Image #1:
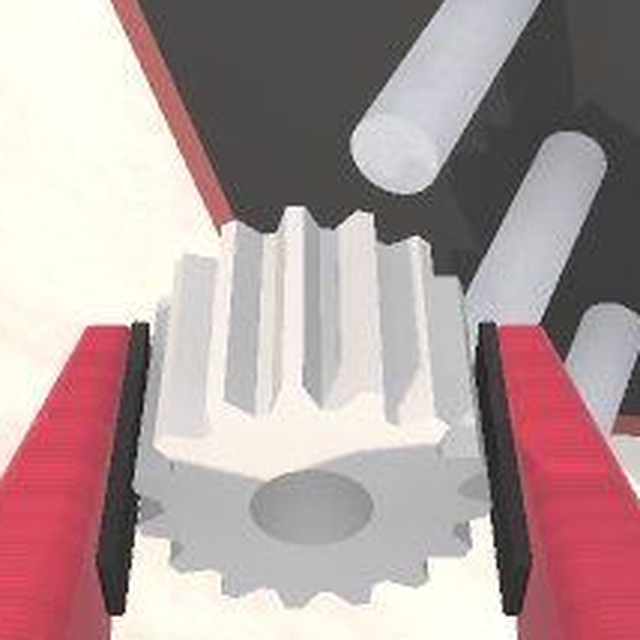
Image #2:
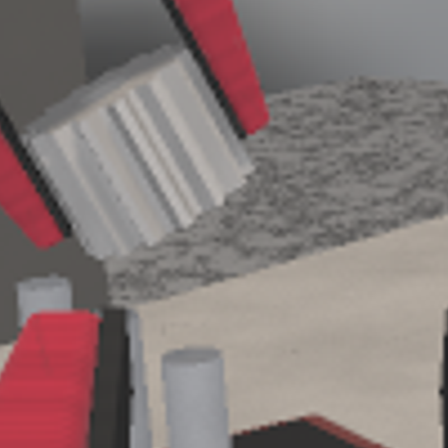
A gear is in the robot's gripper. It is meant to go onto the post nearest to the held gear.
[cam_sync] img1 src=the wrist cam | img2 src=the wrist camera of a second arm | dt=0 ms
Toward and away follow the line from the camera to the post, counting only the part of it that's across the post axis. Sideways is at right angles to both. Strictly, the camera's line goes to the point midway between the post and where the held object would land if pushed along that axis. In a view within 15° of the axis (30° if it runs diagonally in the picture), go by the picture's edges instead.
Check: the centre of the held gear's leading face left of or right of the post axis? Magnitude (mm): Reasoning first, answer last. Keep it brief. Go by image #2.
Leading end at (171, 209), post at (191, 355)
Gap along the axis ≈ 23.2 mm
Pushed straight on, it lands at (184, 349)
Its miss has a component of 5.9 px left
Scale that way ≈ 6.21 px/mm
Offset = 5.9 / 6.21 = 1.0 mm
Answer: 1.0 mm left

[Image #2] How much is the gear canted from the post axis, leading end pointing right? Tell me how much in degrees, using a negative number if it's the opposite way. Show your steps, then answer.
Leading end at (171, 209)
20 mm back along its center line: (109, 100)
If it were straight, that would be at (159, 84)
The difference has a component of 51.5 px left
At about 6.42 px/mm, that's 51.5 / 6.42 = 8.0 mm
Its tail end leans asin(8.0 / 20) = 24° that way, so its leading end points right
Answer: 24

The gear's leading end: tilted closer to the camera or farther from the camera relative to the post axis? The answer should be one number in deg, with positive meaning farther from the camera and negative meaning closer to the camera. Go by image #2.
3

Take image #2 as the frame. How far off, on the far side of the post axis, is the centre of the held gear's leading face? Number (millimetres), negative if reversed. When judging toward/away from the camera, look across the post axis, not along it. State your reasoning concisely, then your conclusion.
Image #2: leading end at (171, 209), post at (191, 355)
Image #1: leading end at (312, 327), post at (394, 155)
Let g be the gap along the axis, d the offset away from image #2's camera, and s the offset to the right in image #2
s ≈ -1.0 mm
In image #2 it looks 23.5 mm out along the axis: 0.96 g + 0.28 d = 23.5
In image #1 it looks 18.1 mm out along the axis: 0.66 g + 0.71 d + 0.25 s = 18.1
Solving: g = 23.2 mm, d = 4.2 mm
Answer: 4.2

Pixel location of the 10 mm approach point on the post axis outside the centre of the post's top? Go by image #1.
(358, 210)

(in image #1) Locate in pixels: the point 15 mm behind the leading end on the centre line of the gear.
(311, 446)

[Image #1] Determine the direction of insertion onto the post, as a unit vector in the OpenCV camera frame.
[0.40, -0.65, 0.64]

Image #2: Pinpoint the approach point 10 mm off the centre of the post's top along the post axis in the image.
(185, 295)

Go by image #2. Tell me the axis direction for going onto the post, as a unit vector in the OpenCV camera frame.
[0.08, 0.96, 0.26]

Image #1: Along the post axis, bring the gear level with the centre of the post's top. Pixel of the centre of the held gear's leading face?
(398, 189)
